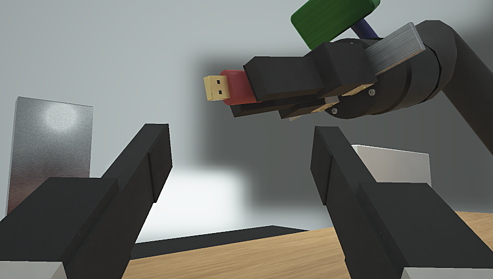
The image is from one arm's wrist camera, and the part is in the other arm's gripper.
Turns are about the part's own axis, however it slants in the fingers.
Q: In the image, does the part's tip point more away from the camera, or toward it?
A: Toward

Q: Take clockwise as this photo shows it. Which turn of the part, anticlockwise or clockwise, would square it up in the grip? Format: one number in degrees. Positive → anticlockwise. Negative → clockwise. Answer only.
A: 14

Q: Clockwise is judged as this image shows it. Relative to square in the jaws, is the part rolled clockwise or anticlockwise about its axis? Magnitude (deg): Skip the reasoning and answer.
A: Clockwise, 14°
